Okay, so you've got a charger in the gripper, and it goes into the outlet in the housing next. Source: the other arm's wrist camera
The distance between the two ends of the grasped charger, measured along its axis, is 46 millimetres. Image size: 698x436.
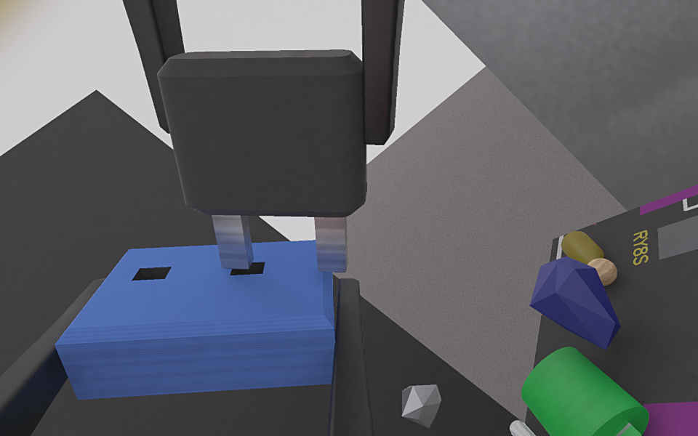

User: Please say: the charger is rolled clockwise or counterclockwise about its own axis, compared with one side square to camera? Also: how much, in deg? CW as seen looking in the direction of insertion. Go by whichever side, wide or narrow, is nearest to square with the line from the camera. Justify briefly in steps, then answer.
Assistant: Across its tip, its midline runs from [225, 264] to [347, 268]
Square to the camera, that would run from [221, 274] to [346, 259]
So it's rolled about 16° clockwise
So: 16 degrees clockwise
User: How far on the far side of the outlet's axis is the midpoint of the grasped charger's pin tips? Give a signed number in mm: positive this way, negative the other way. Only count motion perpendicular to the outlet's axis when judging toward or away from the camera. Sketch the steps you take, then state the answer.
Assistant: Tip at [285, 266], outlet at [200, 271]
Gap along the axis ≈ 1.3 mm
Pushed straight in, it lands at [285, 271]
Its miss has a component of 15.8 px closer to the camera
Scale that way ≈ 2.29 px/mm
Offset = 15.8 / 2.29 = 6.9 mm
So: -6.9
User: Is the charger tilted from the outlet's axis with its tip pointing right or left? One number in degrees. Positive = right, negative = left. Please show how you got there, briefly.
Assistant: Tip at [285, 266]
30 mm back along its center line: [271, 139]
If it were straight, that would be at [271, 138]
The difference has a component of 0.9 px left
At about 5.11 px/mm, that's 0.9 / 5.11 = 0.2 mm
Its back end leans asin(0.2 / 30) = 0° that way
So: 0
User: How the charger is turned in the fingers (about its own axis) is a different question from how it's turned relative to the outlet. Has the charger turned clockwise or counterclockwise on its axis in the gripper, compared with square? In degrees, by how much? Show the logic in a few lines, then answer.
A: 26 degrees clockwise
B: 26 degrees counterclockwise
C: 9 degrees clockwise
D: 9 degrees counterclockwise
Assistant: Across its tip, its midline runs from [225, 264] to [347, 268]
Square in the fingers, that would run from [228, 259] to [345, 274]
So it's rolled about 9° counterclockwise
So: D
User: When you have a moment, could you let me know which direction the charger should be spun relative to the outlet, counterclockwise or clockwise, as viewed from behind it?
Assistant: Counterclockwise
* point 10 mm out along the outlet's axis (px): [192, 233]
